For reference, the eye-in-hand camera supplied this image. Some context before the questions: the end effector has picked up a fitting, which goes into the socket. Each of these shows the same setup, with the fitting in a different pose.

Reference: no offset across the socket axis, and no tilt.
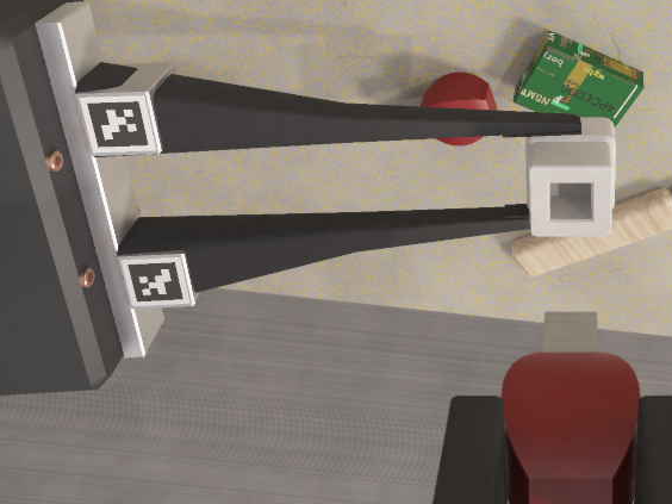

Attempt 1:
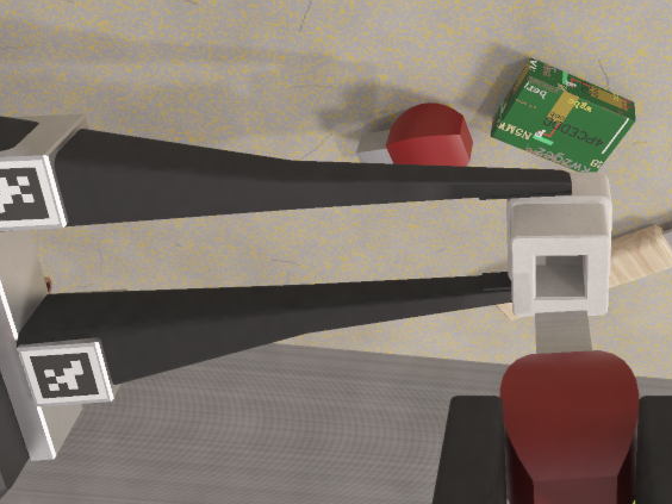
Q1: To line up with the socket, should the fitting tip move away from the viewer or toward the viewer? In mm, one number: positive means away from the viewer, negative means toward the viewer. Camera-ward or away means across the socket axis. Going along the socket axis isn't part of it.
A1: -1.9
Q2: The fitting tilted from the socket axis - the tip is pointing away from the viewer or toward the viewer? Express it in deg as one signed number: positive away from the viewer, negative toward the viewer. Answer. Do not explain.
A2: 0
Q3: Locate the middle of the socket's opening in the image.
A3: (560, 277)
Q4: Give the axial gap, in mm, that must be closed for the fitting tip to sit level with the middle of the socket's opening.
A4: 15.1 mm

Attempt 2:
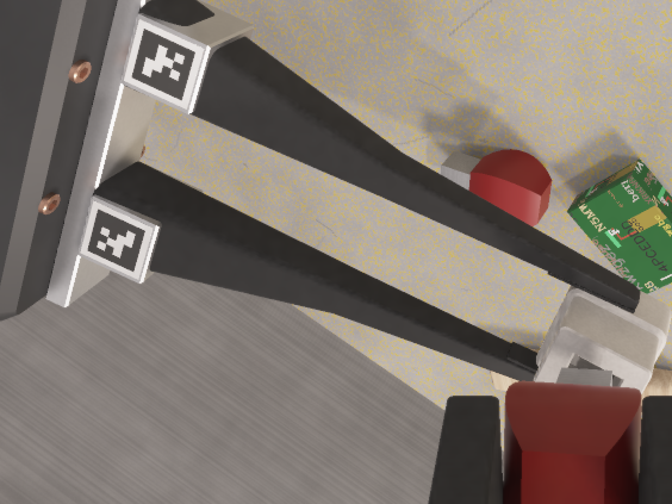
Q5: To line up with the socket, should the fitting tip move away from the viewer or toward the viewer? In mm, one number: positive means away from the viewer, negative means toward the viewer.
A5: 2.5
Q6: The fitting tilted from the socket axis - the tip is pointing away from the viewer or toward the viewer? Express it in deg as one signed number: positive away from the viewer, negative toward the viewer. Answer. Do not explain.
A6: 17
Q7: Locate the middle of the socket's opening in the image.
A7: (587, 387)
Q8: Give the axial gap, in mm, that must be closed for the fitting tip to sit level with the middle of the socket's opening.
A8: 5.3 mm

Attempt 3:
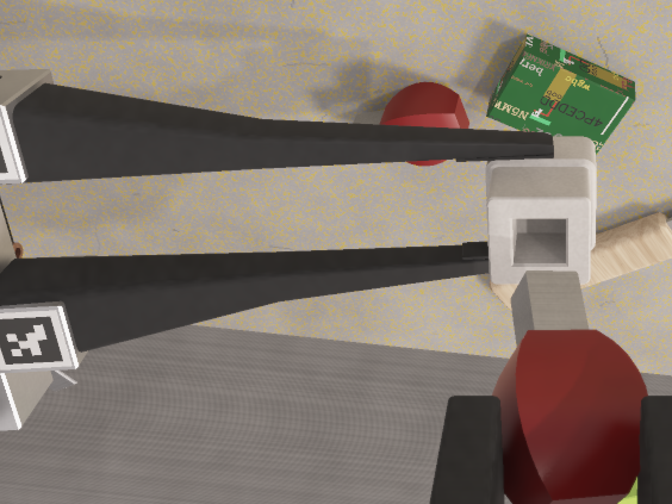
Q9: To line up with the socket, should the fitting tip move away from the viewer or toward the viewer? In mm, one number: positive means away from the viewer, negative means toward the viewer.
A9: -0.7
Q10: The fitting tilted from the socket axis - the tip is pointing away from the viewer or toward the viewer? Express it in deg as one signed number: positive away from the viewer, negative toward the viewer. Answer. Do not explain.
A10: -26
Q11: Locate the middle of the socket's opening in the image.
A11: (539, 242)
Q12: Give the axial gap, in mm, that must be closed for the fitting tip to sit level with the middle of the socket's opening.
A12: 12.9 mm

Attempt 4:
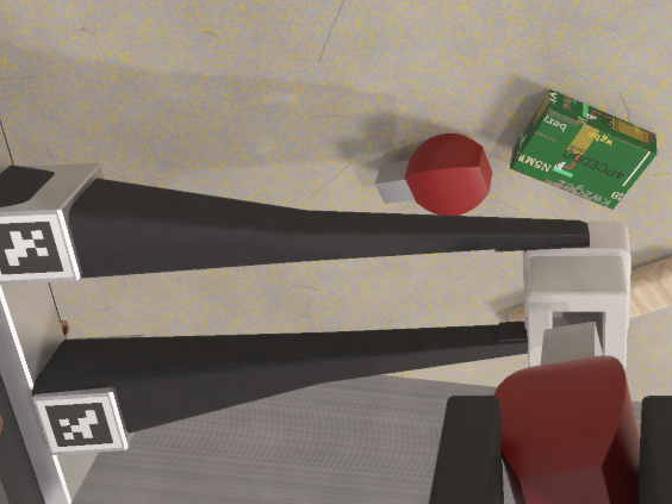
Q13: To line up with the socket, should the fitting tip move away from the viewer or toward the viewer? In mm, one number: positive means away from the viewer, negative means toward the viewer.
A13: 3.2
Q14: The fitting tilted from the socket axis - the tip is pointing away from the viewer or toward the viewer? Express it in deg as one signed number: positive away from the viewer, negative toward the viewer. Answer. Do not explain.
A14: 6
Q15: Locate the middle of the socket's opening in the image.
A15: (577, 334)
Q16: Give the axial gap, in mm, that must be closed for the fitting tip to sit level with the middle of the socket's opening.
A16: 7.4 mm

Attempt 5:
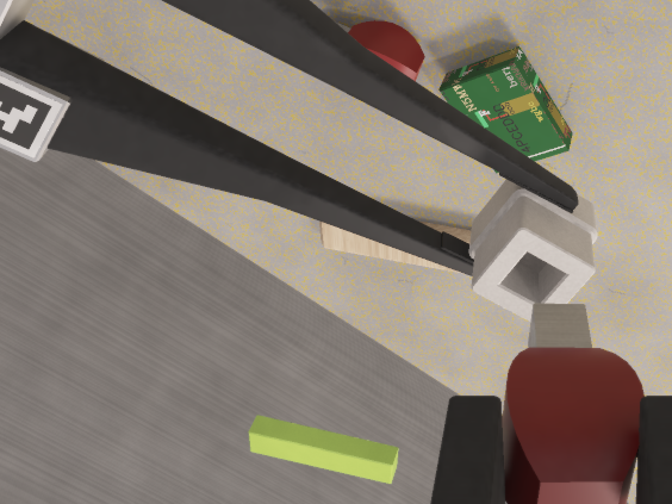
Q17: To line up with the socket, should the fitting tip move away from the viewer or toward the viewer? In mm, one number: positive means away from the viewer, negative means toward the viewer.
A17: 6.9
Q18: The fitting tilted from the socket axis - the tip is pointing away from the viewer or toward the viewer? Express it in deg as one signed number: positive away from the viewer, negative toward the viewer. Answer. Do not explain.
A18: -3
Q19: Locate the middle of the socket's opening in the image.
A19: (533, 280)
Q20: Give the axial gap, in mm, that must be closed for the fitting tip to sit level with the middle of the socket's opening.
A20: 22.1 mm

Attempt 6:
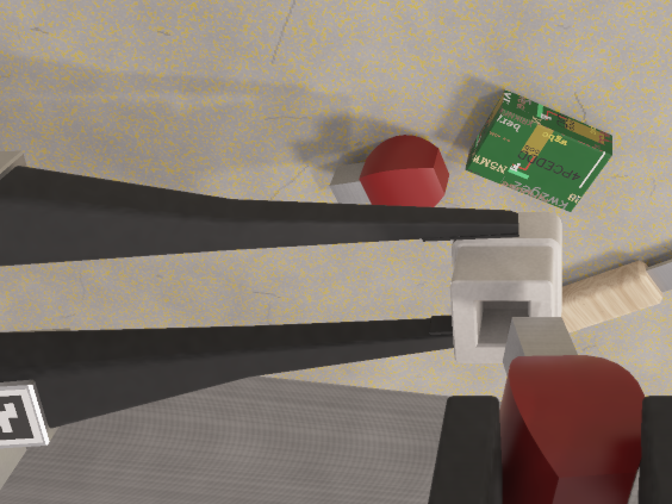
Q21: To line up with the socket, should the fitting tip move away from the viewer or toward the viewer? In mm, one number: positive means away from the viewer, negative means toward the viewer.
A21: 2.8
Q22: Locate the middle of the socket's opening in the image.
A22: (502, 324)
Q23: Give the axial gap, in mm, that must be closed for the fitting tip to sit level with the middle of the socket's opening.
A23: 7.0 mm
